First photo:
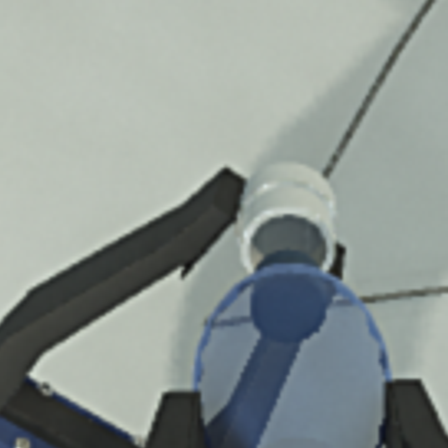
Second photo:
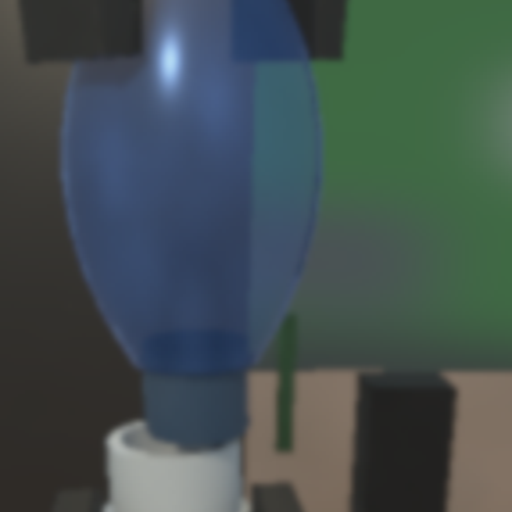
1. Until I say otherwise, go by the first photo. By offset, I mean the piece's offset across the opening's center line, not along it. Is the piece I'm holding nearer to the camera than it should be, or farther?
It's farther than it should be.
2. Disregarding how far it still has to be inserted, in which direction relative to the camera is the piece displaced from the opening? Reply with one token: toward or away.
away
